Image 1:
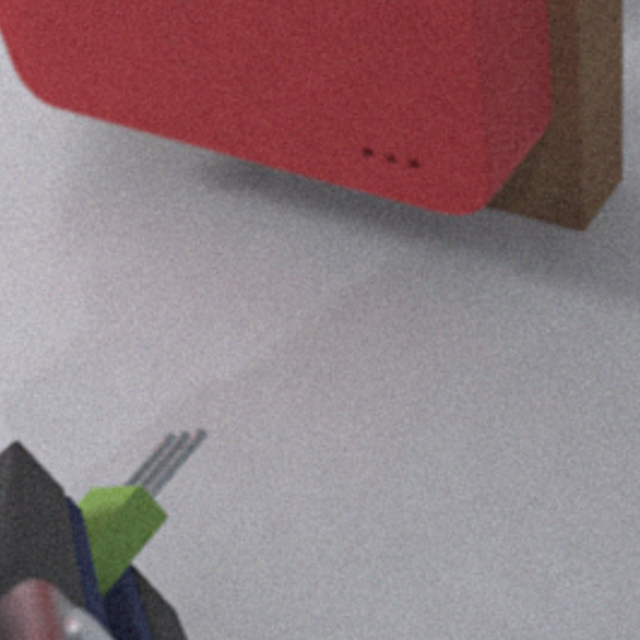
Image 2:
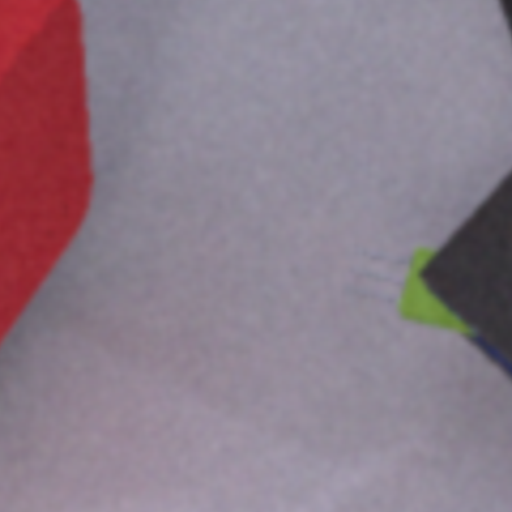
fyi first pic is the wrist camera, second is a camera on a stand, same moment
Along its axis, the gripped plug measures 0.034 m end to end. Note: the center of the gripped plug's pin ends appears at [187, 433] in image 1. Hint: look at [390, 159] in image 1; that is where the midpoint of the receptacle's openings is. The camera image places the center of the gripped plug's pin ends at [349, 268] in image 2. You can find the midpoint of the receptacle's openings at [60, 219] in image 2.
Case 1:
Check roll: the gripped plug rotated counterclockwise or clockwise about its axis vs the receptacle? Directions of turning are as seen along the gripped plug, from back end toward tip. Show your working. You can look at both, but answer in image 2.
Across its tip, its midline runs from [343, 290] to [356, 246]
Matched to the receptacle, that would run from [341, 282] to [357, 255]
So it's rolled about 35° counterclockwise
Final answer: counterclockwise

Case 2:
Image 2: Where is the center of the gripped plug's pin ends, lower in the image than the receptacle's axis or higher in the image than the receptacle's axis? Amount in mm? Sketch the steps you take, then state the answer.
Tip at [349, 268], receptacle at [60, 219]
Gap along the axis ≈ 37.7 mm
Pushed straight in, it lands at [70, 205]
Its miss has a component of 16.3 px up in the image
Scale that way ≈ 7.91 px/mm
Offset = 16.3 / 7.91 = 2.1 mm
Final answer: higher, 2.1 mm

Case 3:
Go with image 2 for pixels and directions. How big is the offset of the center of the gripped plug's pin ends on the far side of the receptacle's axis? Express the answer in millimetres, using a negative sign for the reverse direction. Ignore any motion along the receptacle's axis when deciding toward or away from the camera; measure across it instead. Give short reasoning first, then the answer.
Image 2: tip at [349, 268], receptacle at [60, 219]
Image 1: tip at [187, 433], receptacle at [390, 159]
Let g be the gap along the axis, d the offset away from image 2's camera, and s the offset downward in image 2
s ≈ -2.1 mm
In image 2 it looks 36.1 mm out along the axis: 0.94 g + 0.35 d = 36.1
In image 1 it looks 2.4 mm across the axis (right is positive): 1.0 d - 0.07 s = 2.4
Solving: g = 37.6 mm, d = 2.3 mm
Final answer: 2.3

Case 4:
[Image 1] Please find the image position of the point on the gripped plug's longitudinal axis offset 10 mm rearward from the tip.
[113, 520]

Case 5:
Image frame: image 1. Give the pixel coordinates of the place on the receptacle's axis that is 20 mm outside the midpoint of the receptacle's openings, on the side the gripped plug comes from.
[276, 288]

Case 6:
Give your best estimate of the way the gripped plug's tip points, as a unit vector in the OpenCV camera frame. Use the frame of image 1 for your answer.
[0.65, -0.63, 0.42]

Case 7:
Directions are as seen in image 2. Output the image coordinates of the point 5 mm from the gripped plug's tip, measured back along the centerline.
[387, 277]

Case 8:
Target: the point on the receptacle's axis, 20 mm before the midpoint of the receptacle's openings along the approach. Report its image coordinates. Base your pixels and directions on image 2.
[207, 253]

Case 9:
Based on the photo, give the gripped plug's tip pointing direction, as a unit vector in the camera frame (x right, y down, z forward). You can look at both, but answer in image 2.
[-0.95, -0.22, 0.23]

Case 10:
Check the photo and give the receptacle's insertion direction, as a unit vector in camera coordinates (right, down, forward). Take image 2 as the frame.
[-0.95, -0.22, 0.23]

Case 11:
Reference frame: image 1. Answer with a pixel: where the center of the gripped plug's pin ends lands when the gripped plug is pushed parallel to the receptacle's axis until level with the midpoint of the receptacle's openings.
[418, 165]

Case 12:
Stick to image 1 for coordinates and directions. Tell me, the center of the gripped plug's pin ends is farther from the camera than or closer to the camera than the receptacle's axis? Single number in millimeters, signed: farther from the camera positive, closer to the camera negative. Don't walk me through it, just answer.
-1.9

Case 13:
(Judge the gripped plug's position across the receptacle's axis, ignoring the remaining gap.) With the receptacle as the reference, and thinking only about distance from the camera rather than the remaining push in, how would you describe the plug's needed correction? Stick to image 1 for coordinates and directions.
Further from the camera
